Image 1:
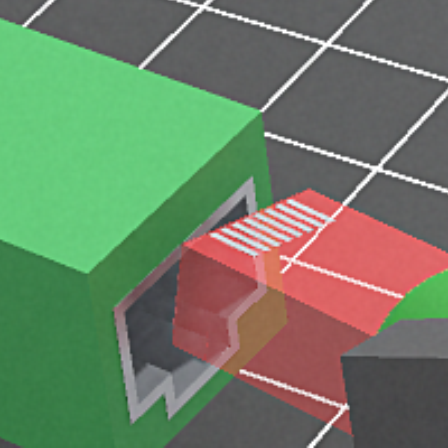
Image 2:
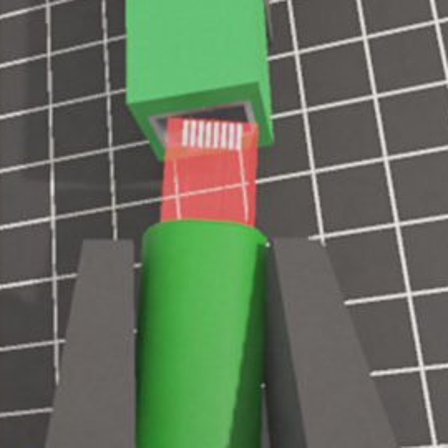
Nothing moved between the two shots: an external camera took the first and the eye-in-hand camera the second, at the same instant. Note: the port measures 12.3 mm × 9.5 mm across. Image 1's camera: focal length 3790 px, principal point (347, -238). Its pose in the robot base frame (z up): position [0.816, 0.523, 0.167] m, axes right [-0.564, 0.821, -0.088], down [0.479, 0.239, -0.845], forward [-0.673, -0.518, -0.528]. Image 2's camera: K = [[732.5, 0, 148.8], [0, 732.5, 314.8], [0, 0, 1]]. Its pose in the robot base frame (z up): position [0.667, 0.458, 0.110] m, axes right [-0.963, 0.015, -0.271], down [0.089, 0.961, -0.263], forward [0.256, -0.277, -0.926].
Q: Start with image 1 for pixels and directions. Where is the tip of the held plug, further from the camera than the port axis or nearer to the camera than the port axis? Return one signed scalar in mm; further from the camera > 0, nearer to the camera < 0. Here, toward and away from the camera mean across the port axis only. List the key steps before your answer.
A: Image 1: tip at (238, 264), port at (192, 299)
Image 2: tip at (210, 131), port at (204, 125)
Let g be the gap along the axis, d the offset away from image 1's camera, and s the offset downward in image 1
s ≈ -2.9 mm
In image 1 it looks 1.8 mm out along the axis: 0.86 g + 0.51 d = 1.8
In image 2 it looks 0.8 mm across the axis (right is positive): 0.8 d - 0.6 s = 0.8
Solving: g = 2.8 mm, d = -1.2 mm
Final answer: -1.2
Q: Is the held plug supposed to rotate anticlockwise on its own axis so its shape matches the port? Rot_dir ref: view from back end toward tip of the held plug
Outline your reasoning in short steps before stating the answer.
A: Across its tip, its midline runs from (231, 329) to (245, 197)
Matched to the port, that would run from (245, 320) to (231, 206)
So it's rolled about 17° clockwise
Final answer: yes
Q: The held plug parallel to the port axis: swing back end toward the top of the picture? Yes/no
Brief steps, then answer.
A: Tip at (238, 264)
10 mm back along its center line: (367, 326)
If it were straight, that would be at (376, 316)
The difference has a component of 12.2 px toward the bottom of the picture
At about 17.3 px/mm, that's 12.2 / 17.3 = 0.7 mm
Its back end leans asin(0.7 / 10) = 4° that way, so its tip points toward the top of the picture
Final answer: yes
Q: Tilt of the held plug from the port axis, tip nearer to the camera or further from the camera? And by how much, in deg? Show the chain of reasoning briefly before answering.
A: If it were straight, the held plug would be seen about 60° from end-on
It's seen about 57° from end-on
Its back end leans 60 - 57 = 3° nearer to the camera, so its tip points further from the camera
Final answer: further, 3 degrees
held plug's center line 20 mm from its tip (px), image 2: (203, 273)
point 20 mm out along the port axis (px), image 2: (209, 259)
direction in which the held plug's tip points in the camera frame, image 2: [0.07, -0.97, 0.25]
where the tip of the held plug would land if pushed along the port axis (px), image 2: (209, 113)
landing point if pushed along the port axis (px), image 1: (200, 249)
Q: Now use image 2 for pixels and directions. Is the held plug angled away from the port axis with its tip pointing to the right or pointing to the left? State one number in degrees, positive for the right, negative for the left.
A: +5
